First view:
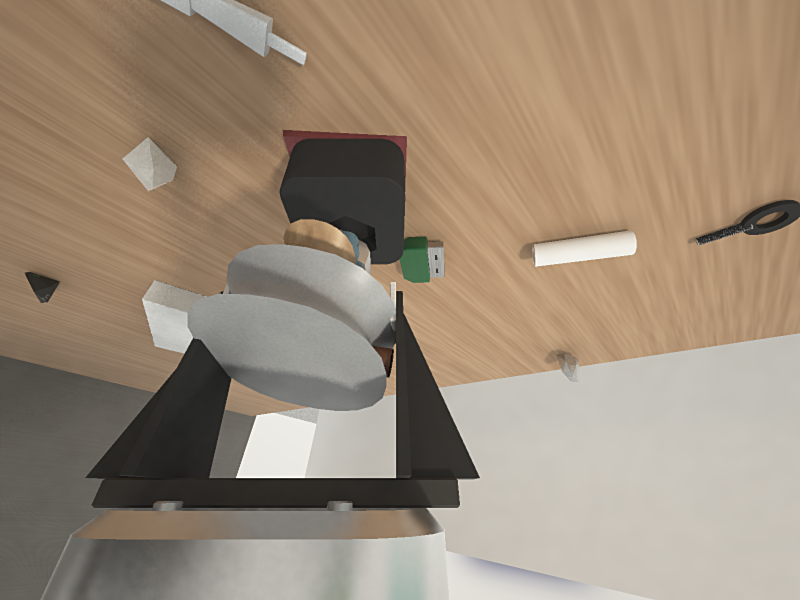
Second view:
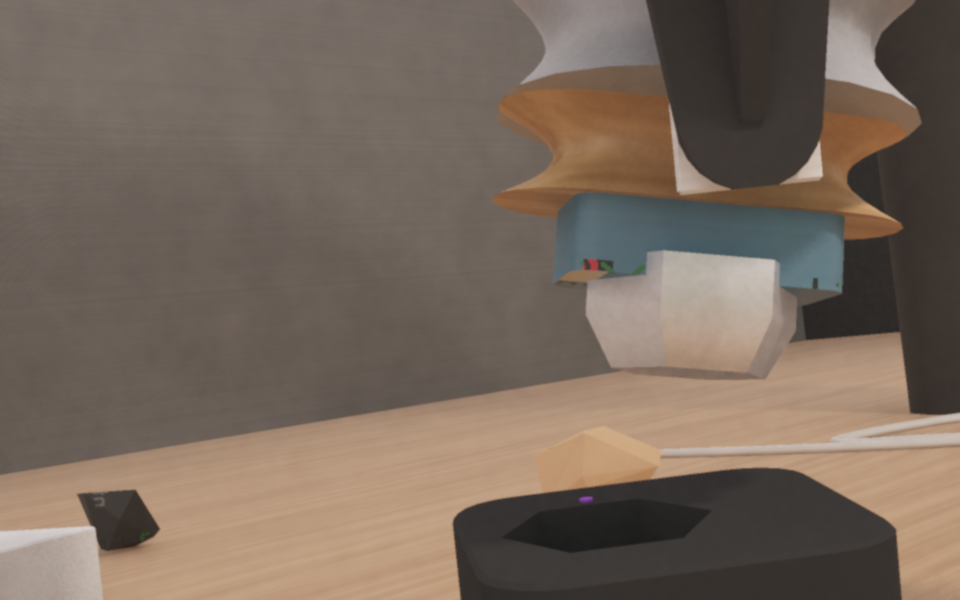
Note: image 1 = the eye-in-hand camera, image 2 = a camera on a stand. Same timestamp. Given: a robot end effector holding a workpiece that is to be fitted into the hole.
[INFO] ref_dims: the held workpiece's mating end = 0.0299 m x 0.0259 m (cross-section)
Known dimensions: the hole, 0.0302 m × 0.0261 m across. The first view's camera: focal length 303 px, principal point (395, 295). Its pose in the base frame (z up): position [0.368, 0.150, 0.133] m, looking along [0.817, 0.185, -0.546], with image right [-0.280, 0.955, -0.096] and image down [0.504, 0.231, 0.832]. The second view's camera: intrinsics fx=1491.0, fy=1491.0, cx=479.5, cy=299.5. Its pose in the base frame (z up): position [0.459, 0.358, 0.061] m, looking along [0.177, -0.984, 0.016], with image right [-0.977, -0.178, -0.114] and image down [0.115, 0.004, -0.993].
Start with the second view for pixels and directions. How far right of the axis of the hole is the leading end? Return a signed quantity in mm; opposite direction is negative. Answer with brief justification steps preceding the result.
Leading end at (688, 373), hole at (607, 523)
Gap along the axis ≈ 19.8 mm
Pushed straight in, it lands at (701, 513)
Its miss has a component of 95.0 px right
Scale that way ≈ 7.19 px/mm
Offset = 95.0 / 7.19 = 13.2 mm
So: 13.2
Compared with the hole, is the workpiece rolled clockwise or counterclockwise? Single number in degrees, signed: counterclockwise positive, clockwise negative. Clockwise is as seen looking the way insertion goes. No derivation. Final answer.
0
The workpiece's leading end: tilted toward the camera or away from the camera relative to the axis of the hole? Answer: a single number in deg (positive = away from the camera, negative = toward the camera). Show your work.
If it were straight, the workpiece would be seen about 82° from end-on
It's seen about 94° from end-on
Its tail end leans 94 - 82 = 12° away from the camera, so its leading end points toward the camera
So: -12
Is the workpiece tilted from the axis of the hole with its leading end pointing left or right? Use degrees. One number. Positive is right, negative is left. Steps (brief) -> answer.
Leading end at (688, 373)
20 mm back along its center line: (696, 231)
If it were straight, that would be at (675, 230)
The difference has a component of 21.8 px right
At about 7.26 px/mm, that's 21.8 / 7.26 = 3.0 mm
Its tail end leans asin(3.0 / 20) = 9° that way, so its leading end points left
So: -9
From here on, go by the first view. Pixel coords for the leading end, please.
(344, 251)
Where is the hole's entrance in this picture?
(349, 239)
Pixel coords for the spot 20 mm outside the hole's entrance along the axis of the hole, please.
(345, 271)
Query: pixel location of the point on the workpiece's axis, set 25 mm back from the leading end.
(324, 293)
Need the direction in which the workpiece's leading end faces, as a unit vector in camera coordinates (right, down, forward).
[0.17, -0.70, 0.69]
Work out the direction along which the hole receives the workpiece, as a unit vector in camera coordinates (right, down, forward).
[0.00, -0.84, 0.55]
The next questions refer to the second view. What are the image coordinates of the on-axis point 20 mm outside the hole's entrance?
(593, 382)
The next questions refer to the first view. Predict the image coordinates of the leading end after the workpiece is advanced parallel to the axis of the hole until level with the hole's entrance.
(348, 218)
